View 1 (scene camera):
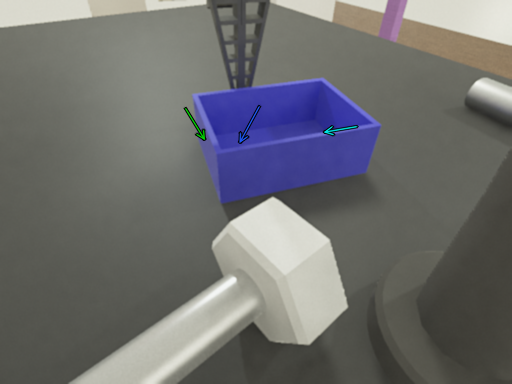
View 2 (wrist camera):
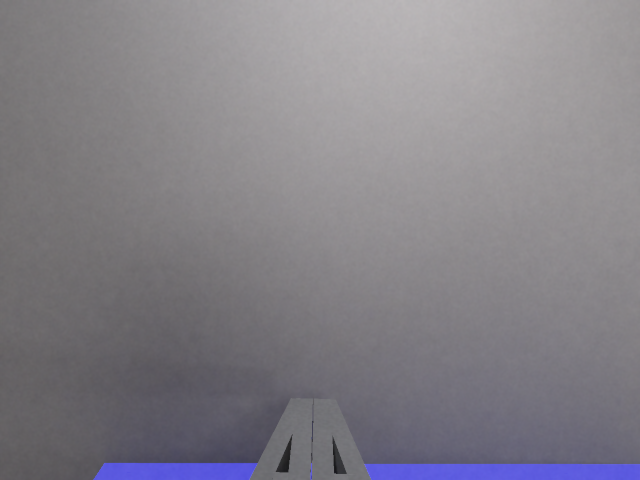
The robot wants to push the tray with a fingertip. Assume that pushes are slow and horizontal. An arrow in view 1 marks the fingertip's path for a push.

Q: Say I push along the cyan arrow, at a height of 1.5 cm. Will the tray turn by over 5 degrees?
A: No
